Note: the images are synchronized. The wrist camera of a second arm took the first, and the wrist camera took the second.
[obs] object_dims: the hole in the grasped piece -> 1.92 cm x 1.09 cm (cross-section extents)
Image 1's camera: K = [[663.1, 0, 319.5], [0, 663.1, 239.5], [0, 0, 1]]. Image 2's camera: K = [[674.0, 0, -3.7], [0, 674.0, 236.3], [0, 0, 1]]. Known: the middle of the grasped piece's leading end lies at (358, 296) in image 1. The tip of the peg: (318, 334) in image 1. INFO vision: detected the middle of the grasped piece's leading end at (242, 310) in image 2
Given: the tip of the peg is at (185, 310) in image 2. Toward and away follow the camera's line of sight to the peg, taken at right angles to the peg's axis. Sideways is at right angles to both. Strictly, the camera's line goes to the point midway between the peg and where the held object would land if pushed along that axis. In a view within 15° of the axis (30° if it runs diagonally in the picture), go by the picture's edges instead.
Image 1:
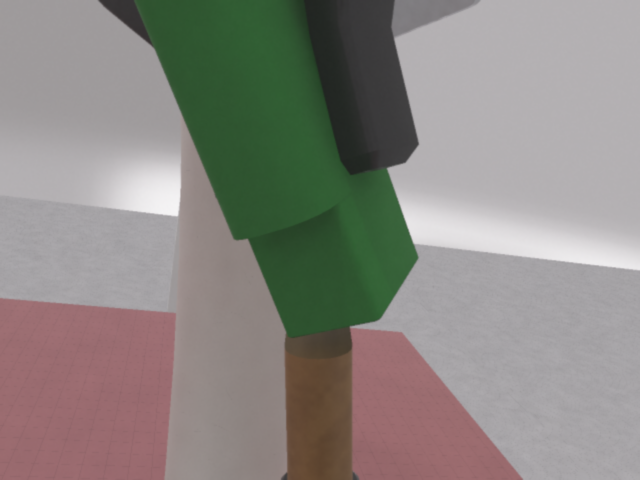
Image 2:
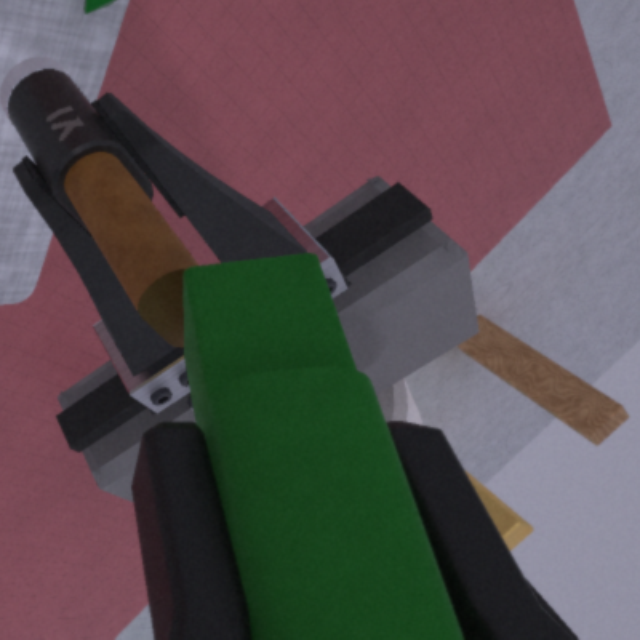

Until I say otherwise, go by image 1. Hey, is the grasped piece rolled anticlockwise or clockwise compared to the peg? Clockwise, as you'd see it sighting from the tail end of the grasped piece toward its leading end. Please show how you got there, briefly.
Across its leading end, its midline runs from (316, 305) to (403, 286)
Matched to the peg, that would run from (312, 312) to (404, 279)
So it's rolled about 23° clockwise
Final answer: clockwise
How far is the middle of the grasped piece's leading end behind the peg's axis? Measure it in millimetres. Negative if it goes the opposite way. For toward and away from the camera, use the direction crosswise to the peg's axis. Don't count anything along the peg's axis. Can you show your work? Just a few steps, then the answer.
Image 1: leading end at (358, 296), peg at (318, 334)
Image 2: leading end at (242, 310), peg at (185, 310)
Let g be the gap along the axis, d the offset away from image 1's camera, and s the offset to the right in image 1
s ≈ 5.8 mm
In image 1 it looks 5.5 mm out along the axis: 0.93 g + 0.36 d - 0.01 s = 5.5
In image 2 it looks 3.6 mm out along the axis: 0.83 g - 0.55 d - 0.03 s = 3.6
Solving: g = 5.4 mm, d = 1.4 mm
Final answer: 1.4
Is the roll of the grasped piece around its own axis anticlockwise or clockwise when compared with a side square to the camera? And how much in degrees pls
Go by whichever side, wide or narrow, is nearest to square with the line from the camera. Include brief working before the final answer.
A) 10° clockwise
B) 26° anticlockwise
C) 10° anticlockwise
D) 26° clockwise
Across its leading end, its midline runs from (316, 305) to (403, 286)
Square to the camera, that would run from (312, 313) to (403, 278)
So it's rolled about 26° clockwise
Final answer: D
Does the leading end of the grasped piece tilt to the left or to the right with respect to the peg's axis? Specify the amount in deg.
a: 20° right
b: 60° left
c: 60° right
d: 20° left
a
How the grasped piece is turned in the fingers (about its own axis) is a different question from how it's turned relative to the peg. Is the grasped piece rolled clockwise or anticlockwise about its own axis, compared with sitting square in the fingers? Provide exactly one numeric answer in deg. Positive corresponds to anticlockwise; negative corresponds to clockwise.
12
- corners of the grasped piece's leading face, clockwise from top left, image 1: (340, 276), (420, 257), (381, 321), (286, 340)
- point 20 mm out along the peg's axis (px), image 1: (316, 198)
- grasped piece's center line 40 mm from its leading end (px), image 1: (255, 25)
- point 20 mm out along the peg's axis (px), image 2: (273, 440)
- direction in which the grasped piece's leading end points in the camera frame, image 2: [0.01, -0.80, 0.61]
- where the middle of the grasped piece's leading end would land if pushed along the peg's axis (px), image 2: (219, 280)
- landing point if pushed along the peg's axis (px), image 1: (358, 331)
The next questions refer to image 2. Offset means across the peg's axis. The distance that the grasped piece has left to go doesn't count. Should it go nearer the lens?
No
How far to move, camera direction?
1.5 mm away from the camera.
